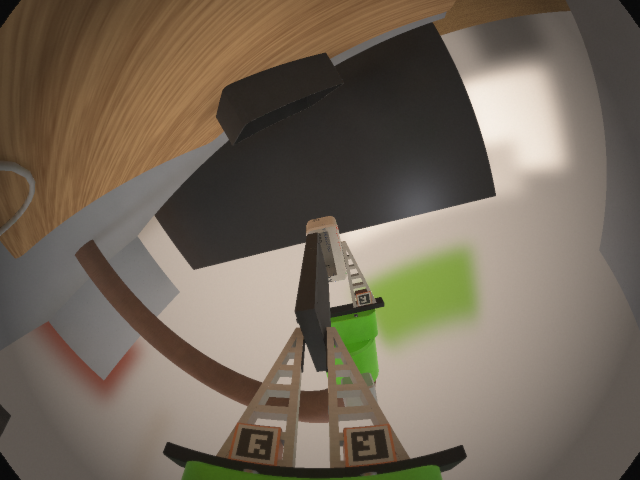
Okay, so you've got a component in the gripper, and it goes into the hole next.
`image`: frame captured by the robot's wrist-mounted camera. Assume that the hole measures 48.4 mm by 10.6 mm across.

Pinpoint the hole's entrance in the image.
[327, 255]

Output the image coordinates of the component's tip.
[318, 256]

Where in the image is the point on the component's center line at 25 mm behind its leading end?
[317, 269]

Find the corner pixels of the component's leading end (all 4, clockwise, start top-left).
[307, 234], [317, 232], [328, 277], [318, 279]

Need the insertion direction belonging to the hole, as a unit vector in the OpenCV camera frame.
[-0.03, -0.38, 0.93]

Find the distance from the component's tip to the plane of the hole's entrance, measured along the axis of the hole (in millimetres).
8.2

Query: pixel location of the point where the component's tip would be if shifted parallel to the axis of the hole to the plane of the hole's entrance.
[317, 253]

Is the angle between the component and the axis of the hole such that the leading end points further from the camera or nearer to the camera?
Further

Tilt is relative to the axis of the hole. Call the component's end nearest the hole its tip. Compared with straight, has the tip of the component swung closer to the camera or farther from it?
farther

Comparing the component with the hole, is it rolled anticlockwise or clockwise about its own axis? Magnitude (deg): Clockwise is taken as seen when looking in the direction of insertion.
0 degrees

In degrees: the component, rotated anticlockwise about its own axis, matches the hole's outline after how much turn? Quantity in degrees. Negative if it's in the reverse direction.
0

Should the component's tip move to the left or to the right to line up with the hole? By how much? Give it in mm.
9.1 mm right

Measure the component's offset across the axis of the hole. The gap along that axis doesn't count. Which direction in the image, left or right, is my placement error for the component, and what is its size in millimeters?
Left, 9.1 mm

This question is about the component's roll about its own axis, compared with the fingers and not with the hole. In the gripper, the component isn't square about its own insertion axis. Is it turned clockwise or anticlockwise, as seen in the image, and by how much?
anticlockwise, 11°

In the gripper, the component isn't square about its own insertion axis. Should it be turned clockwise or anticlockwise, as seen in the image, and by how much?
clockwise, 11°

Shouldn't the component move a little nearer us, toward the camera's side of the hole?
No

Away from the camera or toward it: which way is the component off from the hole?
toward

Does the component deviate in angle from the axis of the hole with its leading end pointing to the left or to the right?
Right

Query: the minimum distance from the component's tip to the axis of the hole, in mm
9.6
